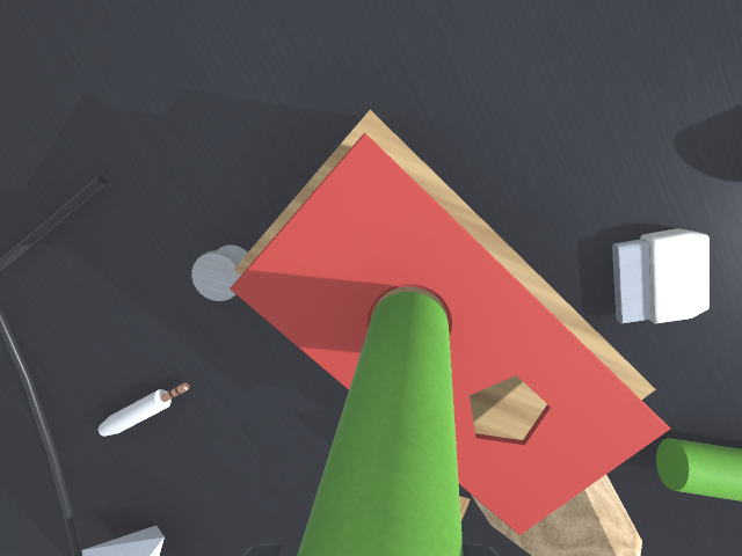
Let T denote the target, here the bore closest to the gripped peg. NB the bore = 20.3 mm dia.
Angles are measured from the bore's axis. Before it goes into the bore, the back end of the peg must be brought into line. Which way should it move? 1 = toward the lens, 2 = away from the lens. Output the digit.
1
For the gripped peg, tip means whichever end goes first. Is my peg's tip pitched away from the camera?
No.
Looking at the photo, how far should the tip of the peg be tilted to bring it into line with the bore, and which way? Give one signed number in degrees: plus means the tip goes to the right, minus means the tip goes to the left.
-4°
